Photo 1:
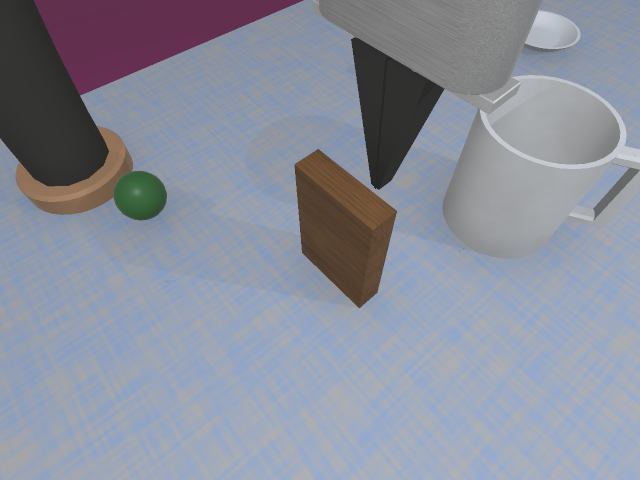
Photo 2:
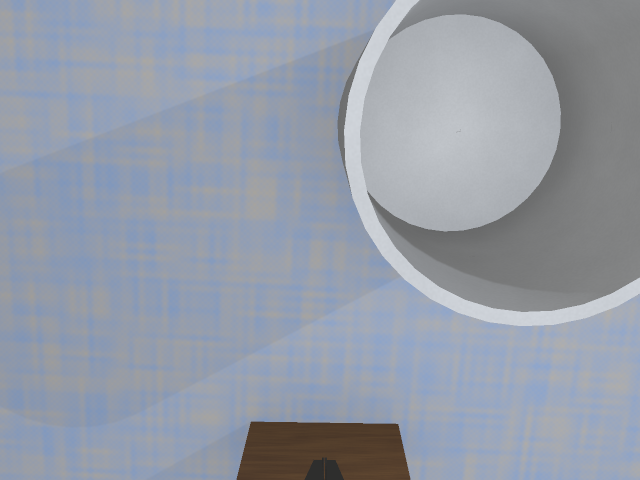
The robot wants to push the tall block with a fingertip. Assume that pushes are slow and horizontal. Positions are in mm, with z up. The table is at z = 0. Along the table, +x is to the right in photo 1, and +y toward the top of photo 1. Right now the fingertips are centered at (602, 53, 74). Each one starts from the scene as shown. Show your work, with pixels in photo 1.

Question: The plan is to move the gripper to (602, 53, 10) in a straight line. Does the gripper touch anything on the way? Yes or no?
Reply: Path of the gripper's tip: (381, 183) to (371, 239)
Height above the table: 74 mm to 10 mm
Nothing is in the way.
Answer: No

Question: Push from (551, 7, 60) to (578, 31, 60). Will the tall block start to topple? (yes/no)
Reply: Center of mass: (340, 235)
Path: (299, 258) to (343, 225)
The push is 60 mm up, and the edge of the base is 9 mm past the center of mass.
Tipping takes table friction over about 0.1, and most tables have more.
Answer: yes
